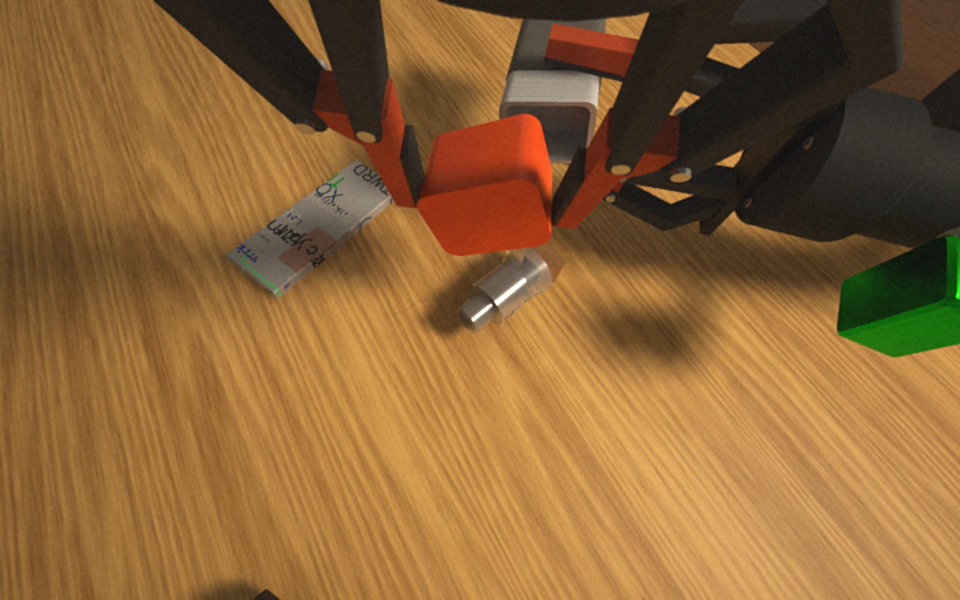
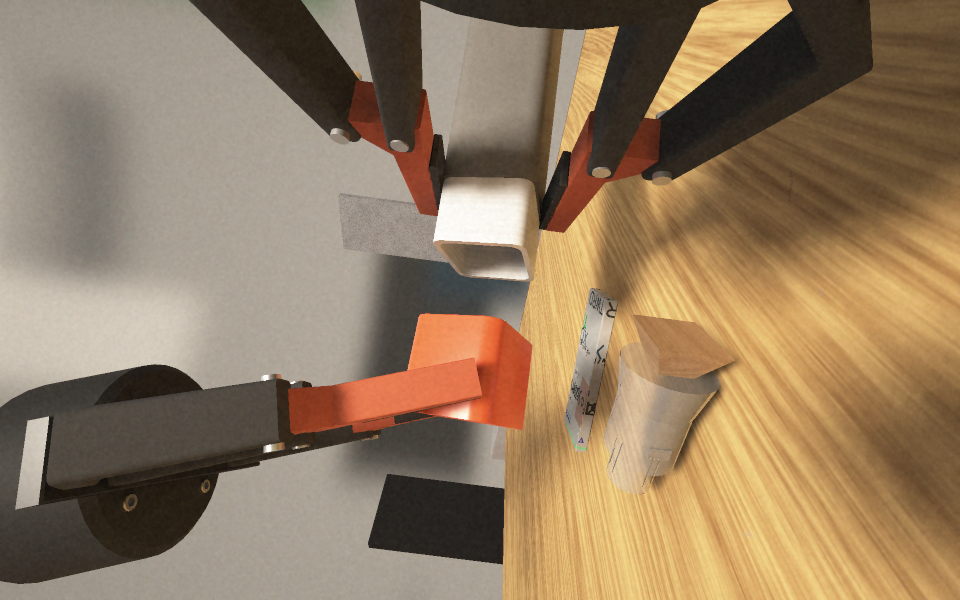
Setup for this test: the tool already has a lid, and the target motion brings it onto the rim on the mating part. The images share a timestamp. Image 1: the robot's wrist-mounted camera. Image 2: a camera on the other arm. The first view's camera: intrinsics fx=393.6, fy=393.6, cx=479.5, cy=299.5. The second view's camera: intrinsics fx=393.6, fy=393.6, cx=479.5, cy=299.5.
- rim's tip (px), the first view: (546, 134)
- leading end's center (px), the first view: (493, 160)
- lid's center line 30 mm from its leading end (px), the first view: (486, 216)
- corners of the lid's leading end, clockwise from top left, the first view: (426, 136), (537, 109), (554, 181), (459, 199)
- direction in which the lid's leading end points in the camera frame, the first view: [0.10, -0.86, 0.50]
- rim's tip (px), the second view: (487, 263)
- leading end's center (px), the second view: (479, 331)
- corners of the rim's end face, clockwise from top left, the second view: (429, 239), (525, 244), (534, 282), (460, 276)
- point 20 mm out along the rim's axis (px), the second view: (479, 319)
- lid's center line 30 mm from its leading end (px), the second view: (466, 411)
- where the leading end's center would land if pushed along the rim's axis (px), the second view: (486, 277)
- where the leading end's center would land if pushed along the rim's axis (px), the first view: (502, 125)

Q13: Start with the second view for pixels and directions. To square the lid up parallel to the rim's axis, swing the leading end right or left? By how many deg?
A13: left, 1°

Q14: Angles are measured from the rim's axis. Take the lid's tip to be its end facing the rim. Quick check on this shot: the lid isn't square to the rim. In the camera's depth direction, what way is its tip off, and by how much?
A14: Away from the camera, 5°

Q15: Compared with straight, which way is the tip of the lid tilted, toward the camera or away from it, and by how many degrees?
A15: Away from the camera, 5°

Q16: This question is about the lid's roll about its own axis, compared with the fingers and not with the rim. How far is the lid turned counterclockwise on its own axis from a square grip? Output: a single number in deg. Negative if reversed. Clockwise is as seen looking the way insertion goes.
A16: 23

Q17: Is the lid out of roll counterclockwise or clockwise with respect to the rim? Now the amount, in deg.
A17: counterclockwise, 12°

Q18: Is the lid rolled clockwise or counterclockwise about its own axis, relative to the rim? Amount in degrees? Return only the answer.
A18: counterclockwise, 12°

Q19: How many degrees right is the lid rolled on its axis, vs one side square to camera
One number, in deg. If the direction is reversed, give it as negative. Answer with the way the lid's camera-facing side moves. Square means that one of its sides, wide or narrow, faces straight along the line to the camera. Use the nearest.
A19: -25

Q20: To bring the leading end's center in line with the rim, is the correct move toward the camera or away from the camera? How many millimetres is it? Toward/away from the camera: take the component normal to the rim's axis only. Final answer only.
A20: toward, 19 mm

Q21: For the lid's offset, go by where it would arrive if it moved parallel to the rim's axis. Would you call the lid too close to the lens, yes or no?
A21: No

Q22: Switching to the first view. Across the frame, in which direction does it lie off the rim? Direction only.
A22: left

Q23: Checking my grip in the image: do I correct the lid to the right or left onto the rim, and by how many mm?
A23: Right, 19 mm

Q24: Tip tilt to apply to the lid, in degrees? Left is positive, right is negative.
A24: -5°
